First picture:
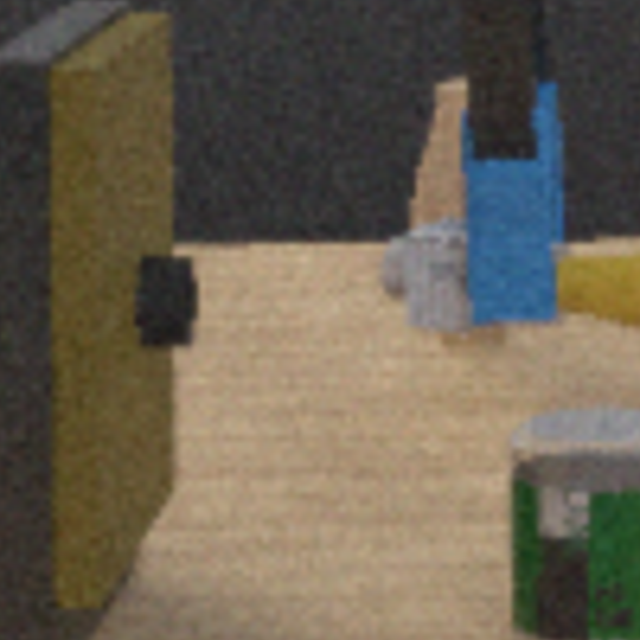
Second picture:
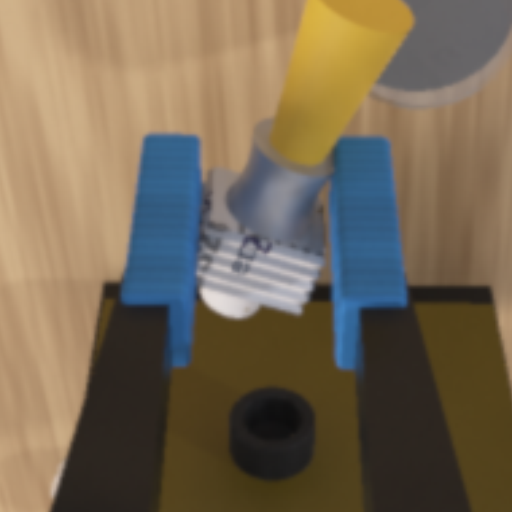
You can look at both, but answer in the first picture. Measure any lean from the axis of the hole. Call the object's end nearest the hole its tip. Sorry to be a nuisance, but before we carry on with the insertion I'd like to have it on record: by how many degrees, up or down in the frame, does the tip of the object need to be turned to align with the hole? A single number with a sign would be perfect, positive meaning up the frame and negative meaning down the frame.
-5°
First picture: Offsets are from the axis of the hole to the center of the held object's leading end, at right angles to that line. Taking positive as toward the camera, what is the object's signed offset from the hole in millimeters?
-6 mm
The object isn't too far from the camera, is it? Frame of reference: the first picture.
Yes, it is.
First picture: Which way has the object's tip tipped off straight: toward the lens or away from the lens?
Away from the lens, by 19°.
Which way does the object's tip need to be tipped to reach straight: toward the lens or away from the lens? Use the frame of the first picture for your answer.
Toward the lens, by 19°.
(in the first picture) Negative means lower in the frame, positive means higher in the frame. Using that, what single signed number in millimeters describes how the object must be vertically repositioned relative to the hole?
-5 mm
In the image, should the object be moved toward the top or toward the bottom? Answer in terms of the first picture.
Bottom
